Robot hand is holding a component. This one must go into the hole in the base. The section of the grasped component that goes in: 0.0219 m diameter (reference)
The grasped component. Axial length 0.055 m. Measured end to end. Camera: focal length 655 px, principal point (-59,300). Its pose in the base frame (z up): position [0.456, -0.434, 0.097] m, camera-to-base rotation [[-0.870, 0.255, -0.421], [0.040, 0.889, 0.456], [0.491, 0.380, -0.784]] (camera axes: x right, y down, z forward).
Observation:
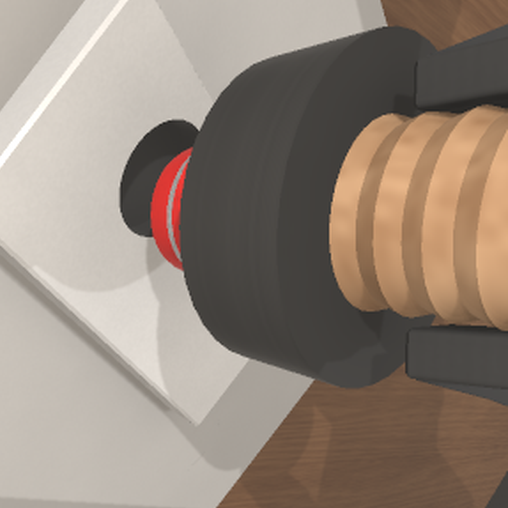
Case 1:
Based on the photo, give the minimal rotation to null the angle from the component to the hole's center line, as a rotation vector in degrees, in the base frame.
[-14, 3, 0]
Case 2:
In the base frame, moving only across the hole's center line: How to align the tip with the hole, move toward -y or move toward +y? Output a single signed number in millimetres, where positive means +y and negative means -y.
-3
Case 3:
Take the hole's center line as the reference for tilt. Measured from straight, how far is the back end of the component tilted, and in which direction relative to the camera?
3°, toward the camera
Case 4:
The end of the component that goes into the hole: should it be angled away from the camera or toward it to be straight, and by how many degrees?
Toward the camera, 3°
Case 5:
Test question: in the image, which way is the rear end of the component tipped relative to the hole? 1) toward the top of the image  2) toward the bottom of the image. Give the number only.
1
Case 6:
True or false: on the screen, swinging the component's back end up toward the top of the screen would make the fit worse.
True
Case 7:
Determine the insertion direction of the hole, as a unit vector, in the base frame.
[0.00, 0.00, -1.00]
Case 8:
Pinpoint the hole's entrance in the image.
(164,180)
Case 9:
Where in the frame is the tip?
(191,210)
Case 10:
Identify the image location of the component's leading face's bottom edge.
(179,267)
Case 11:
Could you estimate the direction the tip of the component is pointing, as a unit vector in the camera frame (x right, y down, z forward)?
[-0.51, -0.14, 0.85]
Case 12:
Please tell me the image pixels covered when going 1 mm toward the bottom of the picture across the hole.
5.6
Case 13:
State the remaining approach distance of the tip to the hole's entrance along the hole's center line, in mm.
8 mm
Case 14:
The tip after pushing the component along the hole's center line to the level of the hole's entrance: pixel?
(159,199)
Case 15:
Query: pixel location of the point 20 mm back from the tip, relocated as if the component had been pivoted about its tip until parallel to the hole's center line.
(294,245)
